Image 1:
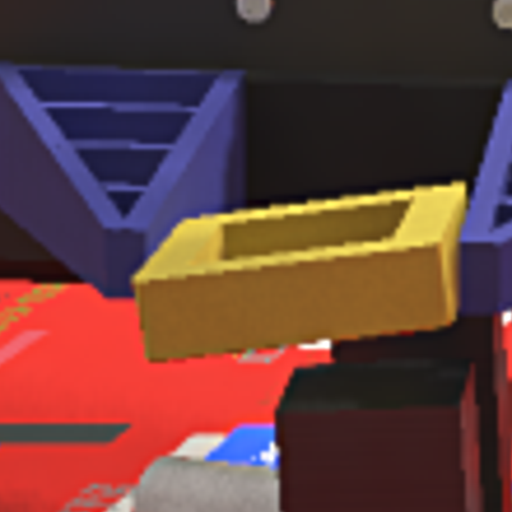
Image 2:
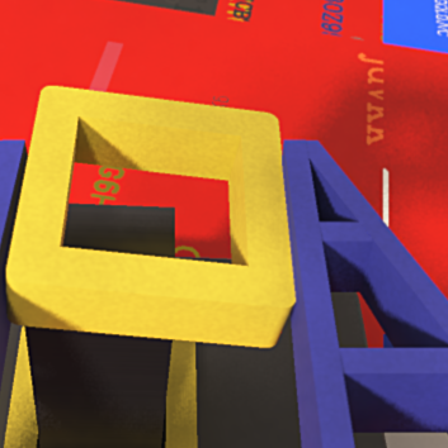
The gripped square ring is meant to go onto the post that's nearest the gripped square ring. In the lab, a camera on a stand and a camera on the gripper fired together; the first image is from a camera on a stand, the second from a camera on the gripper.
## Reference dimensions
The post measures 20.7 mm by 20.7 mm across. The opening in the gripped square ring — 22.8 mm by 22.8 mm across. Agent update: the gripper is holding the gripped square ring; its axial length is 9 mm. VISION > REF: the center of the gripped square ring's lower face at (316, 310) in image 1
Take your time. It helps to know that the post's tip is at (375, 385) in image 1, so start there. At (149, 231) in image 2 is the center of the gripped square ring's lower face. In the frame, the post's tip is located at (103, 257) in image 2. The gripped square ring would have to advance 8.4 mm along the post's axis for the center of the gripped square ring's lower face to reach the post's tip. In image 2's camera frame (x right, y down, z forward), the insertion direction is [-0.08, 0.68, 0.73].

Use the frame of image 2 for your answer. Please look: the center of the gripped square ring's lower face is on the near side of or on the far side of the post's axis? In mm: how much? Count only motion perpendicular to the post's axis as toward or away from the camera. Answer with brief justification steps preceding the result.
Image 2: bottom at (149, 231), post at (103, 257)
Image 1: bottom at (316, 310), post at (375, 385)
Let g be the gap along the axis, d the offset away from image 2's camera, and s the offset to the right in image 2
s ≈ 6.3 mm
In image 2 it looks 3.5 mm out along the axis: 0.62 g + 0.79 d - 0.03 s = 3.5
In image 1 it looks 8.8 mm out along the axis: 0.97 g - 0.26 d + 0.02 s = 8.8
Solving: g = 8.4 mm, d = -1.9 mm
=> Near side, 1.9 mm
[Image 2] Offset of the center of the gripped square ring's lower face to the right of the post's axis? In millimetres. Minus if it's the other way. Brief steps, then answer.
Bottom at (149, 231), post at (103, 257)
Gap along the axis ≈ 8.4 mm
Pushed straight on, it lands at (147, 268)
Its miss has a component of 43.7 px right
Scale that way ≈ 6.91 px/mm
Offset = 43.7 / 6.91 = 6.3 mm
=> 6.3
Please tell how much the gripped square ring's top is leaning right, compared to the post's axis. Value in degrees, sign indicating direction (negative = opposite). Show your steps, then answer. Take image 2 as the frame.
Bottom at (149, 231)
10 mm back along its center line: (159, 182)
If it were straight, that would be at (152, 181)
The difference has a component of 6.8 px right
At about 7.79 px/mm, that's 6.8 / 7.79 = 0.9 mm
Its top leans asin(0.9 / 10) = 5° that way, so its bottom points left
=> 5
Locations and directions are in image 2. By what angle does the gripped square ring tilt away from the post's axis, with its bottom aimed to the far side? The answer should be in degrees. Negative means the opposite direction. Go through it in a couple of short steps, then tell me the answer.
If it were straight, the gripped square ring would be seen about 40° from end-on
It's seen about 40° from end-on
Its top leans 40 - 40 = 0°
=> 0
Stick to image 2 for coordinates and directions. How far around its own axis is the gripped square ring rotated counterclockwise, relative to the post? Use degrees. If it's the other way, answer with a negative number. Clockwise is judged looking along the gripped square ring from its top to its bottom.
-1
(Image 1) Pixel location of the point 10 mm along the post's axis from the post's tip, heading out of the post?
(369, 298)
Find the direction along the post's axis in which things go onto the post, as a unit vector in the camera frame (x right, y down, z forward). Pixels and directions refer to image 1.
[0.07, 0.96, 0.26]
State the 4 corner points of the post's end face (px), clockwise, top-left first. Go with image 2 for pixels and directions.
(40, 201), (174, 207), (174, 319), (22, 314)
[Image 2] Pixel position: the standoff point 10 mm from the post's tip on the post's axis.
(103, 212)
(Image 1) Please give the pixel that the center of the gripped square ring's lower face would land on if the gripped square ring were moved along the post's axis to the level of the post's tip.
(321, 382)
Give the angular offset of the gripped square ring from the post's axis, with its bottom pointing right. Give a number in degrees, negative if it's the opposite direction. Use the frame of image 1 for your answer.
5
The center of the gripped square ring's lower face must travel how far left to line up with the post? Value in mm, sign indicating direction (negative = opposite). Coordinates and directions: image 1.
-6.1
